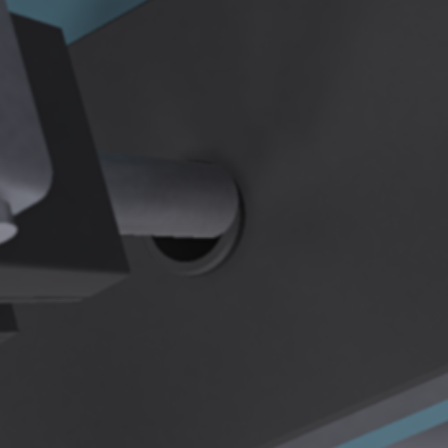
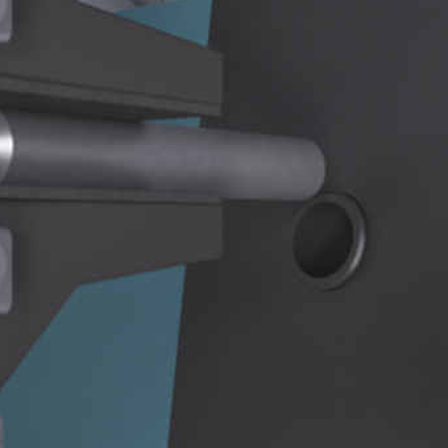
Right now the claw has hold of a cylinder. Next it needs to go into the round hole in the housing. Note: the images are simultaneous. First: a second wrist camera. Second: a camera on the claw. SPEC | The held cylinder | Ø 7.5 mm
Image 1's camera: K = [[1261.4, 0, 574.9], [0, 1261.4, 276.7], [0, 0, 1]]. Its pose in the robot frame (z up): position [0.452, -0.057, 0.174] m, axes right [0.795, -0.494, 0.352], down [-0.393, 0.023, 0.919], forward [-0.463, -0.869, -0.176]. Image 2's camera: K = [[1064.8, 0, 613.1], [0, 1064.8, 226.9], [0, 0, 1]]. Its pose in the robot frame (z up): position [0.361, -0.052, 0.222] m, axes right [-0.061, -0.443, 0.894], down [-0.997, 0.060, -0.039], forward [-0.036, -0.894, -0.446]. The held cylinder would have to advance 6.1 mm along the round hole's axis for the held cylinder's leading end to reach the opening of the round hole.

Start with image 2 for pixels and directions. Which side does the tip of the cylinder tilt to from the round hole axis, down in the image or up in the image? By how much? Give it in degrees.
Up, 8.8°

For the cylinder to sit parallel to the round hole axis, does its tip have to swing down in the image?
Yes

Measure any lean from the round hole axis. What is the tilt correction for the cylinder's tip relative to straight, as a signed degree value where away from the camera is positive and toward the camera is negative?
-2.2°

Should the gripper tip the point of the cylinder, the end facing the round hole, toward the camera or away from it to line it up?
Toward the camera

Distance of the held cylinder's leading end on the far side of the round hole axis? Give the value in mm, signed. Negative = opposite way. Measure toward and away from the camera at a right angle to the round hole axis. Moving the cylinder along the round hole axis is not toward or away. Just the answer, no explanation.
-0.4

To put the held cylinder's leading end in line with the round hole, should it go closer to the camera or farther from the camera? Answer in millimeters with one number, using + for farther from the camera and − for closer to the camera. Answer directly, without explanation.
0.4
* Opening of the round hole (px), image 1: (186, 217)
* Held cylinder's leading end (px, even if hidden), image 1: (216, 201)
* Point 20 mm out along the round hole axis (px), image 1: (58, 194)
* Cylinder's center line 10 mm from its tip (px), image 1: (143, 195)
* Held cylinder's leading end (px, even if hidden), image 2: (307, 169)
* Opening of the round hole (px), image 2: (322, 239)
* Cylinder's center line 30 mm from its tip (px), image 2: (88, 154)
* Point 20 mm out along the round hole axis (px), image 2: (197, 213)
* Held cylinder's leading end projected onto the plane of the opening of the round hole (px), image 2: (341, 179)
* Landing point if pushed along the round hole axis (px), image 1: (250, 208)
